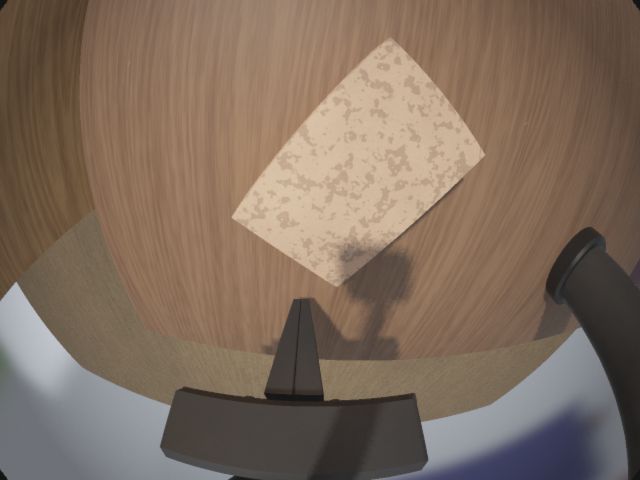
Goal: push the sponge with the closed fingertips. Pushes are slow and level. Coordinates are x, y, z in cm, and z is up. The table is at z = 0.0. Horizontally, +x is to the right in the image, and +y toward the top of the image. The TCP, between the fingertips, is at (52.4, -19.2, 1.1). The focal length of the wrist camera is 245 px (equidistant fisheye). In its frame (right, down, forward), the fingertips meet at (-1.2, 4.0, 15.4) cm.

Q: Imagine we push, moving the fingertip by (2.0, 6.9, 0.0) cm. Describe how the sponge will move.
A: It slides along with almost no turn.

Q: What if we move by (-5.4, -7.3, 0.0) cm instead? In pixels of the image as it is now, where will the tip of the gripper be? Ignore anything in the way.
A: (245, 355)

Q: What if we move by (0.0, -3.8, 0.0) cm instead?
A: (304, 335)
